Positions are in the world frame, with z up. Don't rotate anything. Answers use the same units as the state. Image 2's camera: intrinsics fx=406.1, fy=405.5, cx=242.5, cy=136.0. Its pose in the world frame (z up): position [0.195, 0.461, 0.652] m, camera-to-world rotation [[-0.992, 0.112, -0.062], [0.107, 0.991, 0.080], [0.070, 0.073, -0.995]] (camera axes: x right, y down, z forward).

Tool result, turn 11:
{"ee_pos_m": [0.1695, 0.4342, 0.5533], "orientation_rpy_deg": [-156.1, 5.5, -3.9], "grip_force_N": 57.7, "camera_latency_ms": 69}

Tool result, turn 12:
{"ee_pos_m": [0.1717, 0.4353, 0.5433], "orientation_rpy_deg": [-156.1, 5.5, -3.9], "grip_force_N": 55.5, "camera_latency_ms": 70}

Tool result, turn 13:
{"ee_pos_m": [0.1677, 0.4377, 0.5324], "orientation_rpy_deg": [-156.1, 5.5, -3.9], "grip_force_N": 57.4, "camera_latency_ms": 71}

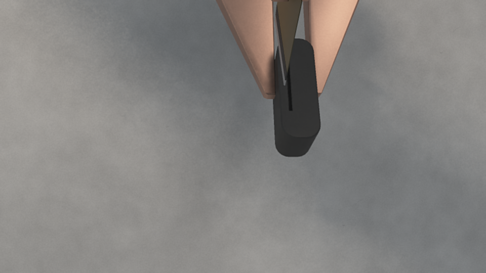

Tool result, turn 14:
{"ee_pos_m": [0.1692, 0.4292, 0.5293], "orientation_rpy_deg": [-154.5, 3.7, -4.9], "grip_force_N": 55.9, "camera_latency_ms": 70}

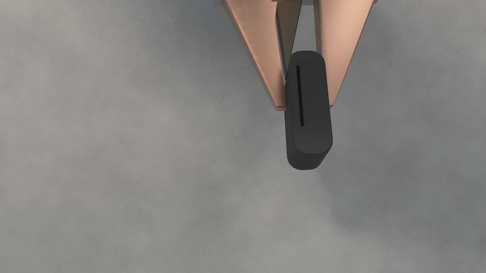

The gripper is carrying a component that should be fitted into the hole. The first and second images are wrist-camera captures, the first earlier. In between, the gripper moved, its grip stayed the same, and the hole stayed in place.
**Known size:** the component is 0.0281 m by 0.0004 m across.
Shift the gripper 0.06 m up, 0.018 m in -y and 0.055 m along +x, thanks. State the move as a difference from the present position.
[0.0550, -0.0180, 0.0600]

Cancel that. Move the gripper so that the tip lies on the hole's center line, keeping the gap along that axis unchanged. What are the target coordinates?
[0.1589, 0.4349, 0.5321]

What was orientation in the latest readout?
[-154.5, 3.7, -4.9]
